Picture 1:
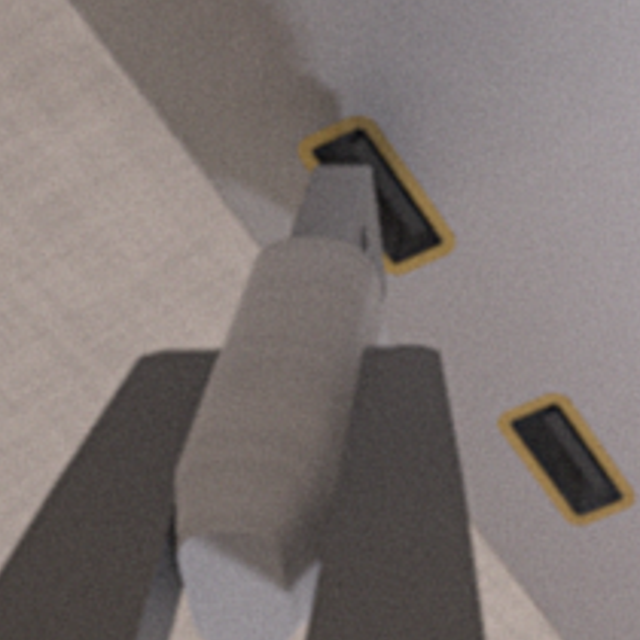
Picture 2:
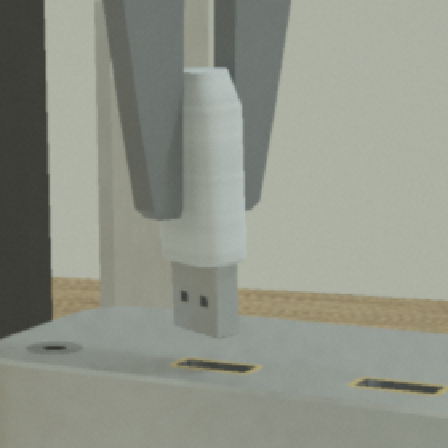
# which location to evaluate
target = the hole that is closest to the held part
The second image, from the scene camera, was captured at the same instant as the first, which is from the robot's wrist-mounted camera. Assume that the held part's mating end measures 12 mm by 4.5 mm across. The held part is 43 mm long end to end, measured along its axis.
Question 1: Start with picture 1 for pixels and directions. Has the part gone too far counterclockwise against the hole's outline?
No

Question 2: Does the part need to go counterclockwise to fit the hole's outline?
Yes

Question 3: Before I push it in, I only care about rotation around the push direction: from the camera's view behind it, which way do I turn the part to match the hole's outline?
Counterclockwise

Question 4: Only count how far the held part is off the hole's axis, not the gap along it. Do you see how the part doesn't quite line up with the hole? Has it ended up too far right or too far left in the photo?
It's ended up too far left.

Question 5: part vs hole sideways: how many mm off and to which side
1.5 mm, left

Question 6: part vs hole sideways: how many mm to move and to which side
1.5 mm, right

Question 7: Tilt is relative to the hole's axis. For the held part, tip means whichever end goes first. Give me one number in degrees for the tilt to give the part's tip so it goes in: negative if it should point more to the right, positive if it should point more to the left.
+2°

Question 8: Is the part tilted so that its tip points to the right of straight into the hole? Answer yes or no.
yes

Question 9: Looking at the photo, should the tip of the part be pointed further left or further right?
It should be pointed further left.
